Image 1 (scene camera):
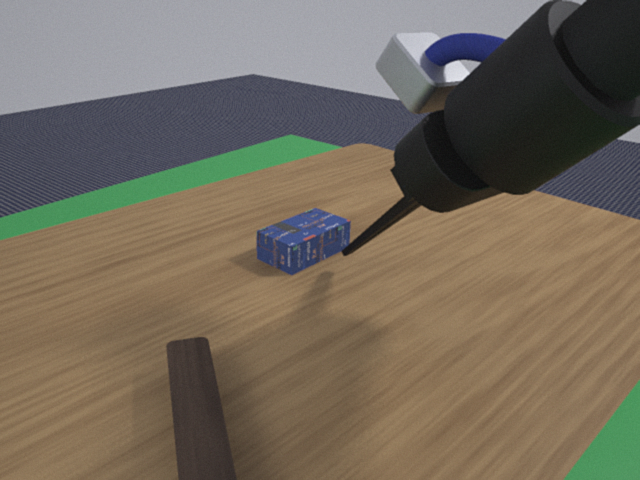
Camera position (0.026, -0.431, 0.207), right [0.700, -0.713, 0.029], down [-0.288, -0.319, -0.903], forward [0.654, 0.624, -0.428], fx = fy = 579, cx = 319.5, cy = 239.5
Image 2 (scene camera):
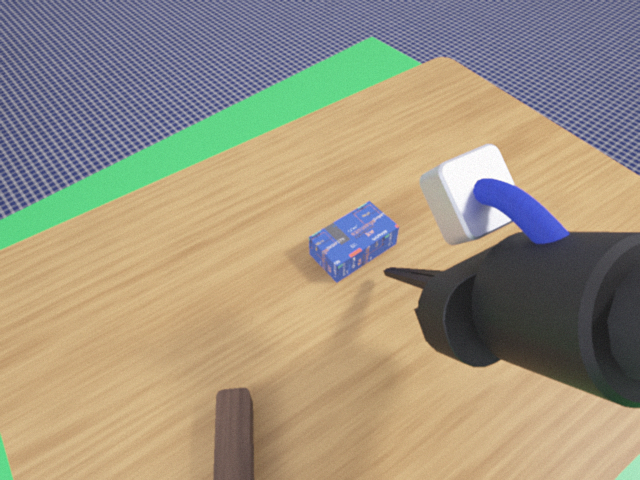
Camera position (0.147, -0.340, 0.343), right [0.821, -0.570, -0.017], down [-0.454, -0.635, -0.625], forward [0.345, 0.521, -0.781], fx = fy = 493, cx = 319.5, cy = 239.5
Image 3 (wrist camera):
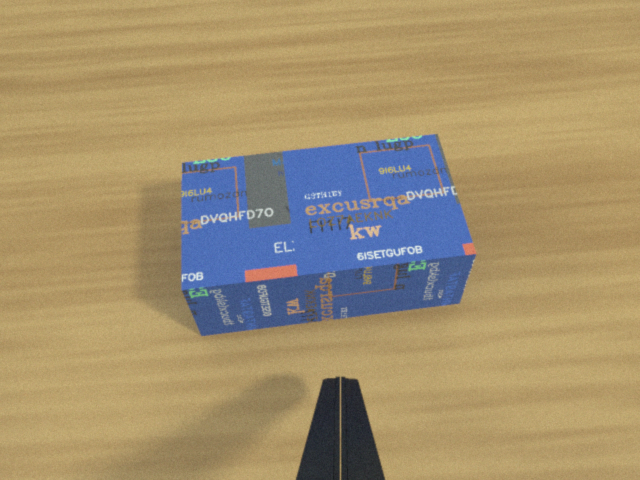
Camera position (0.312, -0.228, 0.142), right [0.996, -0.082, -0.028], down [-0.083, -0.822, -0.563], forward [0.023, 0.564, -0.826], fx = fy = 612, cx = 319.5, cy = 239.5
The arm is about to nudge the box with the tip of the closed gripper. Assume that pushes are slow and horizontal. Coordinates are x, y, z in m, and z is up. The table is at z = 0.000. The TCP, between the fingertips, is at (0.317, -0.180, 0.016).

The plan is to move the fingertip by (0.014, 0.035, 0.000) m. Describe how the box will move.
It slides, and turns counterclockwise by about 15° (seen from above).

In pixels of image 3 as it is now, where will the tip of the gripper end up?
(384, 246)

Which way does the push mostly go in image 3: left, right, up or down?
up

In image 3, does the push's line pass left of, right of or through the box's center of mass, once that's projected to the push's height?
Right of it

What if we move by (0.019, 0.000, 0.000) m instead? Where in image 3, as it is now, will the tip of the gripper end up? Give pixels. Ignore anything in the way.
(426, 378)

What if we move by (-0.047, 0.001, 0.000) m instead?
(123, 399)

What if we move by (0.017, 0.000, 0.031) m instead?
(437, 311)
